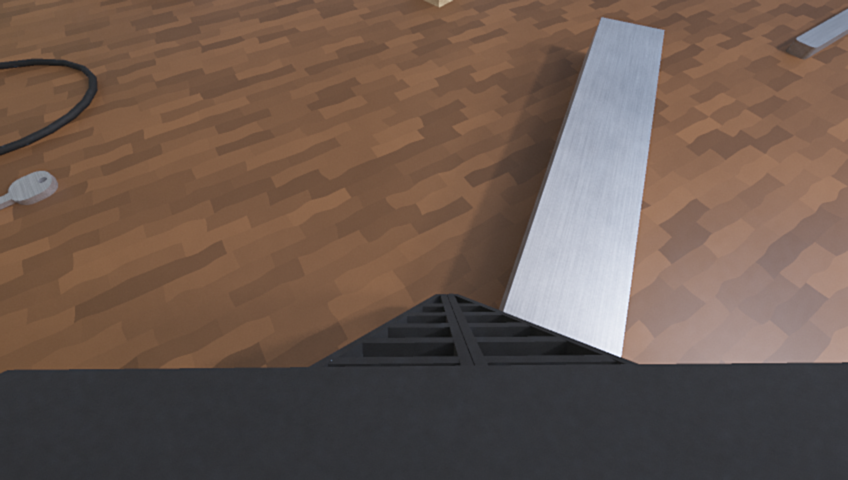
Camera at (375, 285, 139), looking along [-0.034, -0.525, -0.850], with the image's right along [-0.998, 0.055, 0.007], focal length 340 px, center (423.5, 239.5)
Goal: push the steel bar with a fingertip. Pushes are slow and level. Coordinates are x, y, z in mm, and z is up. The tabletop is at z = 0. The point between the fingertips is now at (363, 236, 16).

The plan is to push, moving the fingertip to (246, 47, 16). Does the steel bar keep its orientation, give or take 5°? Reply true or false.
true

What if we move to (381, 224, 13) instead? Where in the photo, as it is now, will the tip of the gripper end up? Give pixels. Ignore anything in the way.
(397, 276)

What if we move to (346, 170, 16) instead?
(468, 171)
